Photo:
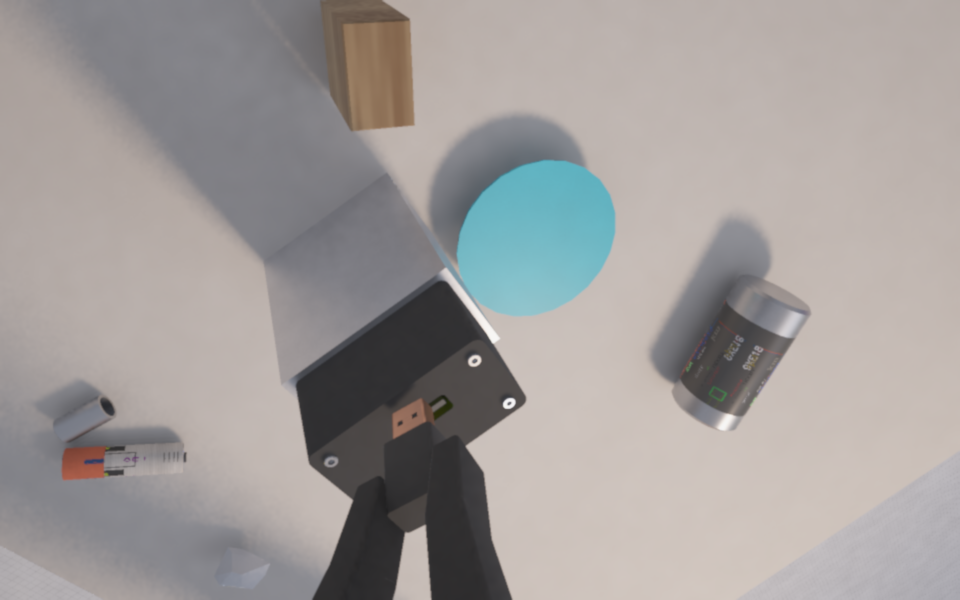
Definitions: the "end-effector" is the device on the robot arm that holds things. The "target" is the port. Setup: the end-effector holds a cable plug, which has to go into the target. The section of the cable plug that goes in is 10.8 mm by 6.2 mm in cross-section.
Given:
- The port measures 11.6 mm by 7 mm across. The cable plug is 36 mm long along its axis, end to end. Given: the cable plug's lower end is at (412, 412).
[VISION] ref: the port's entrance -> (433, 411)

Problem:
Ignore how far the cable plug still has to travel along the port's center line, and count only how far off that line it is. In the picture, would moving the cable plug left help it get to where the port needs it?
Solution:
No
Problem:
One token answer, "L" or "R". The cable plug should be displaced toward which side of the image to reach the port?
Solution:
R
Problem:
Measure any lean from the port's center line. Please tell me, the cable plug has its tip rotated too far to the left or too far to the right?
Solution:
Too far to the right.
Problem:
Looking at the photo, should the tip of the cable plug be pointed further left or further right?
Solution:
It should be pointed further left.
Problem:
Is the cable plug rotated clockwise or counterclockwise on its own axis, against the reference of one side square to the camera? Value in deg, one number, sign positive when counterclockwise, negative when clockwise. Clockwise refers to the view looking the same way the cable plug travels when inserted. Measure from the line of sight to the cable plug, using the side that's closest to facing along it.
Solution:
29
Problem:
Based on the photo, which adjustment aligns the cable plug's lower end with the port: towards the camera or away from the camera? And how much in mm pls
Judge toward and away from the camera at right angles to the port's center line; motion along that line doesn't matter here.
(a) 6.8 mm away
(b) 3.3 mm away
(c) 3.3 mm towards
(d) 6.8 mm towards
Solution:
a
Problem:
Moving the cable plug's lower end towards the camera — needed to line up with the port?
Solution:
no
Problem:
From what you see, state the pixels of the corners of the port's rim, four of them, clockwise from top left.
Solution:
(411, 415), (443, 393), (455, 406), (423, 428)
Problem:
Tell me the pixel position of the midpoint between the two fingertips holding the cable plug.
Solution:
(420, 481)
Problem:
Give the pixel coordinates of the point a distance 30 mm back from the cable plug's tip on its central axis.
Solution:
(419, 493)
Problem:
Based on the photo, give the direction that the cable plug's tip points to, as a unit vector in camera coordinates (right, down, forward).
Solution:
[-0.15, -0.55, 0.82]
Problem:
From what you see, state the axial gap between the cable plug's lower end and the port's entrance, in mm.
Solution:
4.3 mm
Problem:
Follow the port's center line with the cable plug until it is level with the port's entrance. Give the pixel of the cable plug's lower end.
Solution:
(408, 402)
